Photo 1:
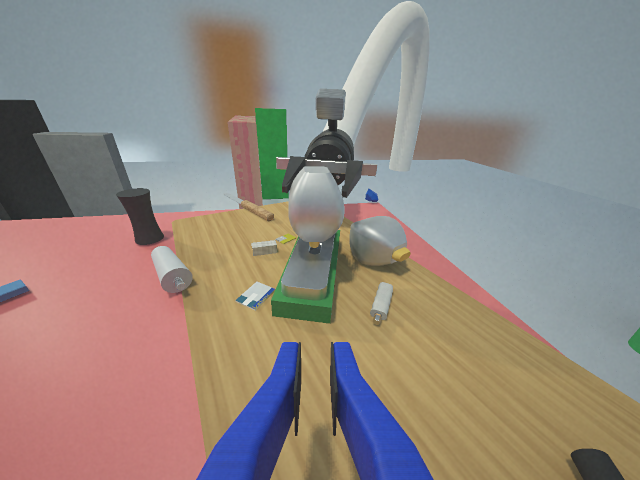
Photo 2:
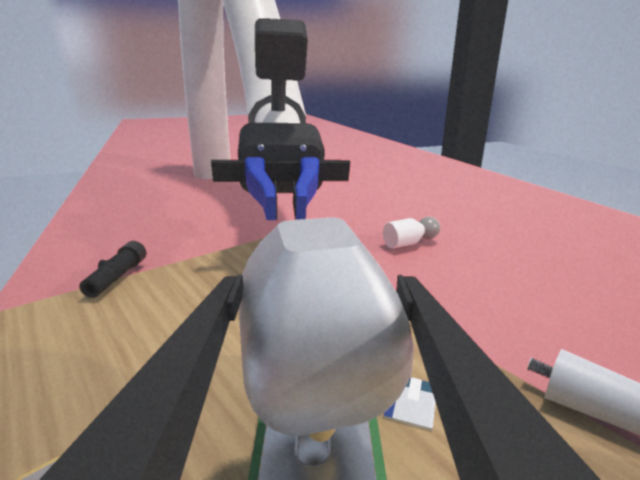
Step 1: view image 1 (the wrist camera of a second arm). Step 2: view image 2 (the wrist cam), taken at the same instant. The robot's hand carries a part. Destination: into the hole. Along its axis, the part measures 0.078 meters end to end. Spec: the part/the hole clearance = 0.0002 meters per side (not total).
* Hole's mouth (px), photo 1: (315, 247)
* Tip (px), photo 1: (313, 243)
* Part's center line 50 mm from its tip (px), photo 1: (315, 198)
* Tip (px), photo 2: (317, 420)
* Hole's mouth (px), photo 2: (312, 435)
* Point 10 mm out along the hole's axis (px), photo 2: (312, 416)
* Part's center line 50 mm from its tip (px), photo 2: (317, 310)
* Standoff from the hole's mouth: 6 mm
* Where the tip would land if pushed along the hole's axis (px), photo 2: (317, 432)
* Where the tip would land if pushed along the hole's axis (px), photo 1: (313, 248)
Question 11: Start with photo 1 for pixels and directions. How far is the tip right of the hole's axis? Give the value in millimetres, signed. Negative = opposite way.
-2
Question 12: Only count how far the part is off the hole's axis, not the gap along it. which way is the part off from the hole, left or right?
left
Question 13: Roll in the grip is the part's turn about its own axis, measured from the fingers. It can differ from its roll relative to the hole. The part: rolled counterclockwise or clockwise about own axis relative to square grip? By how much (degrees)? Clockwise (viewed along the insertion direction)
Counterclockwise, 12 degrees
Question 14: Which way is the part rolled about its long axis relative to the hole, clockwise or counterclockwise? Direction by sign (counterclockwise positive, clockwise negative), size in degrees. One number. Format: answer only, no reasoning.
12
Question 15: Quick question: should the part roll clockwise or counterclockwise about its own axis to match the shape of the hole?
Clockwise
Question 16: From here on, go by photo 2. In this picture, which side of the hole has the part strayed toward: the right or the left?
It has strayed toward the right.
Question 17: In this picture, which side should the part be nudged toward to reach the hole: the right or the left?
It should be nudged toward the left.
